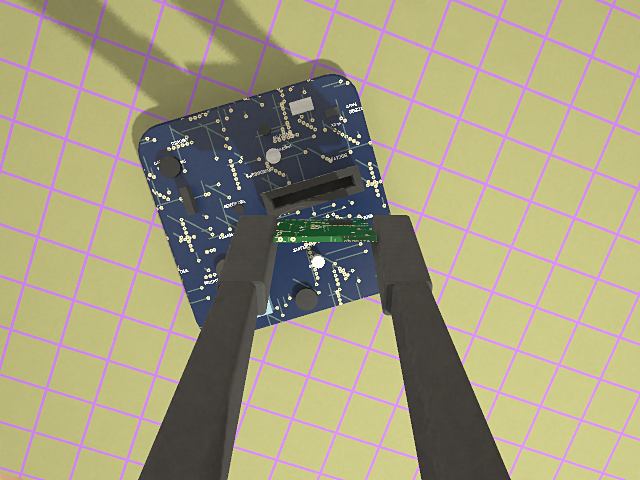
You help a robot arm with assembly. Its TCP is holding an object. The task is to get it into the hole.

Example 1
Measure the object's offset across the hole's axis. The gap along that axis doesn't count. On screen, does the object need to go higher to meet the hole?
Yes
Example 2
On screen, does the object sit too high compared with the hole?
No
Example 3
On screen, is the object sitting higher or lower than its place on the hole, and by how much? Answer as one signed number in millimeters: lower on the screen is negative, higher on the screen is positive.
-8.8 mm
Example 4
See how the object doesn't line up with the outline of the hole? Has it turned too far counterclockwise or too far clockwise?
clockwise
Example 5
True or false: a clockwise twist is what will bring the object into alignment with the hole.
False
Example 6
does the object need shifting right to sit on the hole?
no
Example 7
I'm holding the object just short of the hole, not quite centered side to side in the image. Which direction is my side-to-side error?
Rightward.
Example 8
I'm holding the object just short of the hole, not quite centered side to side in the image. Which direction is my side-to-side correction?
Leftward.
